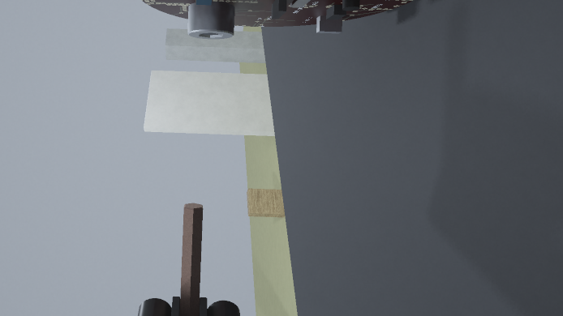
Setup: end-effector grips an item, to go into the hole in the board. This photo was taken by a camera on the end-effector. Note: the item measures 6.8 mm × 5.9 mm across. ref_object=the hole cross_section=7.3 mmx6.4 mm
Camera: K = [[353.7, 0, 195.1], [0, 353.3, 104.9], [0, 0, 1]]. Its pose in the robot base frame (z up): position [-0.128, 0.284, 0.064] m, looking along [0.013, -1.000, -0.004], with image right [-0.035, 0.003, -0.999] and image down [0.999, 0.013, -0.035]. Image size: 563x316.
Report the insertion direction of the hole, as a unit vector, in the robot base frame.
[-1.00, 0.00, 0.00]
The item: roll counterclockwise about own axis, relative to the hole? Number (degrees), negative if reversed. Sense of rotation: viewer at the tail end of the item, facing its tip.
0
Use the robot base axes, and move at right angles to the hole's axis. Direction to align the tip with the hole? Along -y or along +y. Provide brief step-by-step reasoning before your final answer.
Move right ≈ 3.6 mm, along [0.00, 0.02, -1.00]
Move to the far side ≈ 8.7 mm, along [0.00, -1.00, -0.02]
y: 3.6 × 0.02 + 8.7 × -1.0 = -8.6 mm
=> -y
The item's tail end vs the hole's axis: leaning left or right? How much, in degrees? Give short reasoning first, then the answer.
Tip at (193, 205)
30 mm back along its center line: (189, 301)
If it were straight, that would be at (190, 301)
The difference has a component of 0.3 px left
At about 3.21 px/mm, that's 0.3 / 3.21 = 0.1 mm
Its tail end leans asin(0.1 / 30) = 0° that way
=> 0°
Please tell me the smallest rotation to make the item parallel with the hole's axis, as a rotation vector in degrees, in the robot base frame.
[0, 0, 0]
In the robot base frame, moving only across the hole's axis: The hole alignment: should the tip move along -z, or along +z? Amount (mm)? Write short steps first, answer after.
Move right ≈ 3.6 mm, along [0.00, 0.02, -1.00]
Move to the far side ≈ 8.7 mm, along [0.00, -1.00, -0.02]
z: 3.6 × -1.0 + 8.7 × -0.02 = -3.8 mm
=> -z, 3.8 mm
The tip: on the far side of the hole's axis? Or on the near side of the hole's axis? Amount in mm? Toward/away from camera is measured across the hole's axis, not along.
Near side, 8.7 mm
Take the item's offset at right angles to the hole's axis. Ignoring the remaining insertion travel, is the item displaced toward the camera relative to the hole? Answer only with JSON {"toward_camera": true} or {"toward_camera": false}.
{"toward_camera": true}
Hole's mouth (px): (210, 35)
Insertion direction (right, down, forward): [0.04, -1.00, -0.01]
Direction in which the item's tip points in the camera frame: [0.04, -1.00, -0.01]
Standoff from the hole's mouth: 54.5 mm
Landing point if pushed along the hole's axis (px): (199, 29)
